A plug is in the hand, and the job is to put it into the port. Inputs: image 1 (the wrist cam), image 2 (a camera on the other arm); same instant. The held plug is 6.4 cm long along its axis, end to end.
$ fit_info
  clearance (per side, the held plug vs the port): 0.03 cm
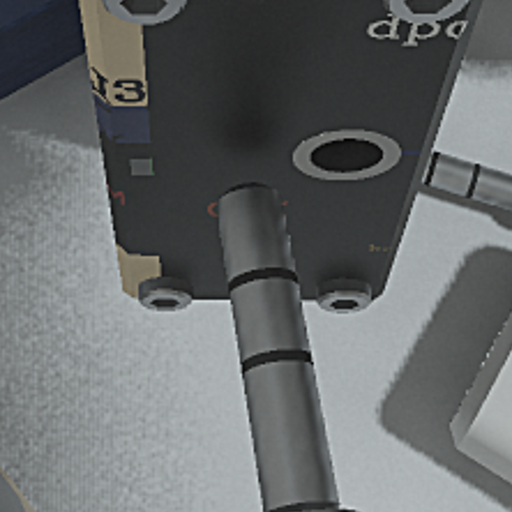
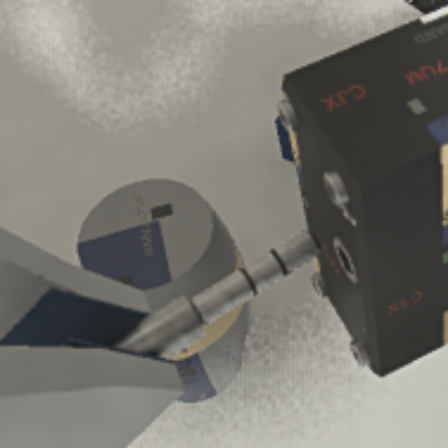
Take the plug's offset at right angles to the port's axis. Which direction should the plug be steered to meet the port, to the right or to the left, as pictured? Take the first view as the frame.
It should be steered to the right.
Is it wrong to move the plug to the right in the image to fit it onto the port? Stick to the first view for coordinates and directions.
No
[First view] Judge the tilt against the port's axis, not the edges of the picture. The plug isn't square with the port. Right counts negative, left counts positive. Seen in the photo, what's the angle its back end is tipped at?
-7.3°
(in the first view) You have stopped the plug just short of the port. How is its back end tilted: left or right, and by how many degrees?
Right, 7.3°
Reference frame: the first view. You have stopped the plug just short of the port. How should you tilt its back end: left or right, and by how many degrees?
Left, 7.3°
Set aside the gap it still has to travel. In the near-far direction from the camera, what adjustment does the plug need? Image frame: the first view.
Move it nearer the camera.
